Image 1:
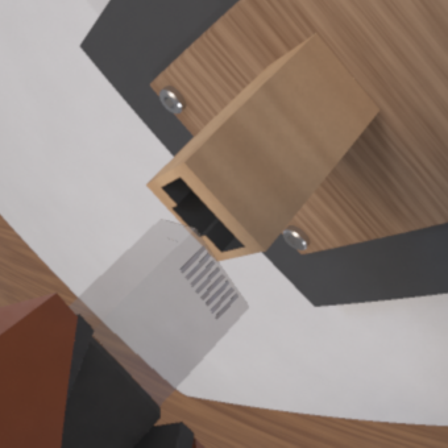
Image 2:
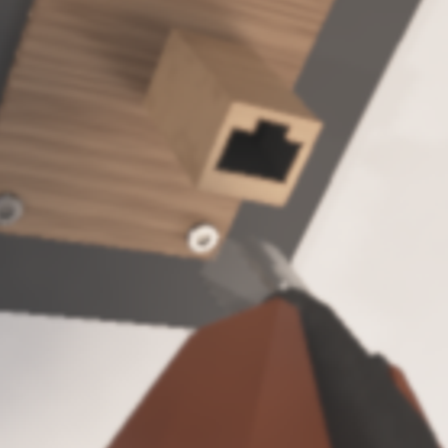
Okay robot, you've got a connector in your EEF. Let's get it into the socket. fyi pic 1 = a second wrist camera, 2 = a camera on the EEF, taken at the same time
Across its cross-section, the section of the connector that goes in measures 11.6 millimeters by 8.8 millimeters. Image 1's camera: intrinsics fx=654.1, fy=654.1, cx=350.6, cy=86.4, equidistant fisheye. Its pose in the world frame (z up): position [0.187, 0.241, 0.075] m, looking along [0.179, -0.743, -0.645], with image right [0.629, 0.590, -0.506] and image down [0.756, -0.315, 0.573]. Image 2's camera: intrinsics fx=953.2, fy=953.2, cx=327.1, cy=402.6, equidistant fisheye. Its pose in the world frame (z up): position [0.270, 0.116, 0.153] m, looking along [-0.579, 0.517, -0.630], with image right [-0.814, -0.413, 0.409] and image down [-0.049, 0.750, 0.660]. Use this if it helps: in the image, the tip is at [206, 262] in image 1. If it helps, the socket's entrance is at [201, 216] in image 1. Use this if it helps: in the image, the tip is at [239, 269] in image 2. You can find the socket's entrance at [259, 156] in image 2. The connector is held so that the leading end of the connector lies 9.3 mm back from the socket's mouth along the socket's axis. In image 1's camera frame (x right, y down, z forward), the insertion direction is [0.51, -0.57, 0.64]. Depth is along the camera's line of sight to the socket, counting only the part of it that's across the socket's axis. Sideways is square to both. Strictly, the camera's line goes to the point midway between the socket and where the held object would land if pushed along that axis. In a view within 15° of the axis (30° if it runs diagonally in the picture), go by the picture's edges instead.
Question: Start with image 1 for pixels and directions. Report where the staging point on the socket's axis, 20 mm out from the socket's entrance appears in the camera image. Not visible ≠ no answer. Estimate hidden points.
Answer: [100, 327]

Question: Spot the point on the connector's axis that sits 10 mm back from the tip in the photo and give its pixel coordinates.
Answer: [142, 327]

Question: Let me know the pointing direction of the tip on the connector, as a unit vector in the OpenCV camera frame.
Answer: [0.56, -0.56, 0.61]

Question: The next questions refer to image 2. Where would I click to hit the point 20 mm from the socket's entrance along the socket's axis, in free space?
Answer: [314, 229]

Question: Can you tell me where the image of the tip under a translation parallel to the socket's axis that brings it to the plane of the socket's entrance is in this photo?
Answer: [218, 235]

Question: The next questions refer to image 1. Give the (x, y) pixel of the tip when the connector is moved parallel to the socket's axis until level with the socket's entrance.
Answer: [256, 204]

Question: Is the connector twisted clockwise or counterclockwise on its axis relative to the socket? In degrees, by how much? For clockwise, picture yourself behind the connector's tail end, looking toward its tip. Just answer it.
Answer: 19.9° clockwise

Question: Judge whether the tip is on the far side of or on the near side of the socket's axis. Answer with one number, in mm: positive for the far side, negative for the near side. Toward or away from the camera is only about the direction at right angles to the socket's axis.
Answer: -13.4

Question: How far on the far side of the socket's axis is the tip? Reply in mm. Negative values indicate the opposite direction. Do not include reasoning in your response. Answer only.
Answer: -13.4

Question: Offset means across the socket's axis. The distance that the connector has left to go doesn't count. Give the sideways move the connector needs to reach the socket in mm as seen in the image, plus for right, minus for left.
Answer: -3.9 mm

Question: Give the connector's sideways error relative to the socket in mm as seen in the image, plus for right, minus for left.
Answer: +3.9 mm

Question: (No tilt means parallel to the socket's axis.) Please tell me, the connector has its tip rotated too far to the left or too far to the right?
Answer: Too far to the right.

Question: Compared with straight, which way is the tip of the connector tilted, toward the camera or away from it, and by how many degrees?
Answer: Toward the camera, 2.3°

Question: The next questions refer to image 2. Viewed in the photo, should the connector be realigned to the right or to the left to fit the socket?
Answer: Right

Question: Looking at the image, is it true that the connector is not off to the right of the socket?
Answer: Yes
